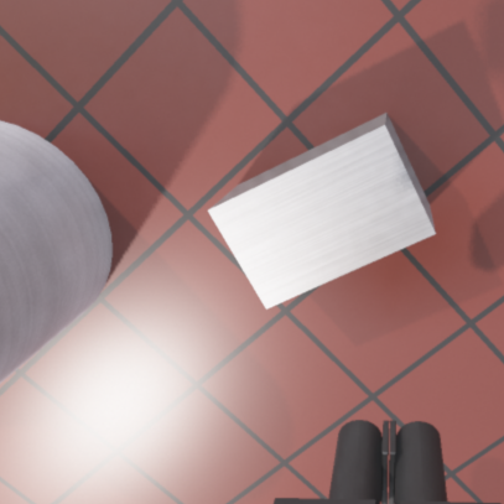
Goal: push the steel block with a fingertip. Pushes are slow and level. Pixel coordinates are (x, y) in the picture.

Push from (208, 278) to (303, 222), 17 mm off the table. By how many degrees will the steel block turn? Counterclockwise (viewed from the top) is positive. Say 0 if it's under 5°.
0
